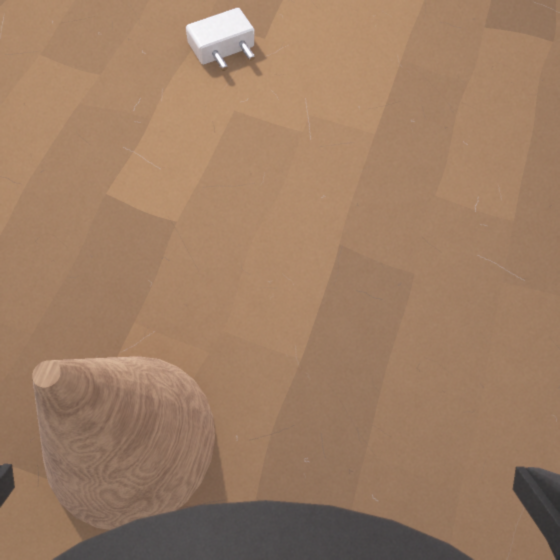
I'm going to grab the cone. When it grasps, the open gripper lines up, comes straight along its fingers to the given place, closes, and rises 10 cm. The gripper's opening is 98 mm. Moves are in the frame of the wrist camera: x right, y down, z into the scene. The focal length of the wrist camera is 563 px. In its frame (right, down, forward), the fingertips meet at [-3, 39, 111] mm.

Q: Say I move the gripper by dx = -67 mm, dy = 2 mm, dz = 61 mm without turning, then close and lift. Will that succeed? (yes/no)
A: no
